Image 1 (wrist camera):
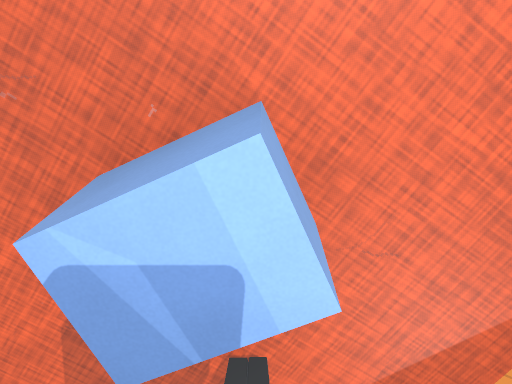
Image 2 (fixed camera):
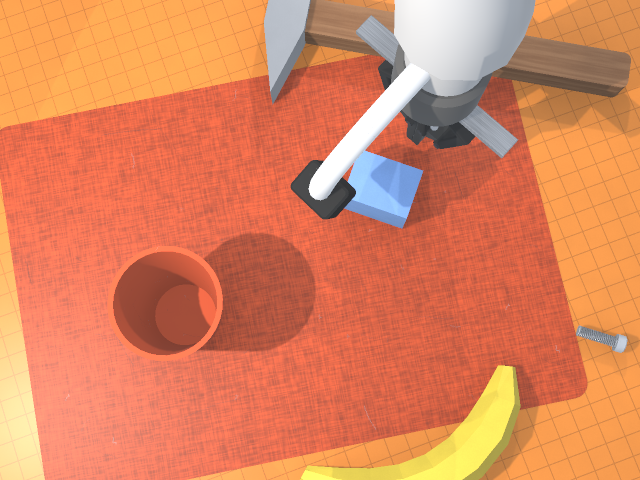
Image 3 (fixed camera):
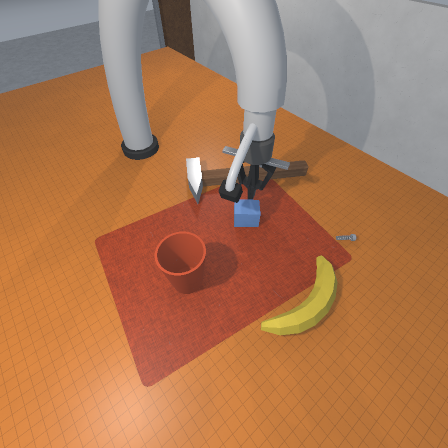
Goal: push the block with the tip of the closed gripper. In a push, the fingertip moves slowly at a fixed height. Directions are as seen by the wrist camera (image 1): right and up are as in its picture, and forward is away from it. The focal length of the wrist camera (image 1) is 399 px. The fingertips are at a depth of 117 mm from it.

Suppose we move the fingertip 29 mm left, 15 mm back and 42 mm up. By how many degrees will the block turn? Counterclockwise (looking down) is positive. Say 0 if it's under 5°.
-40
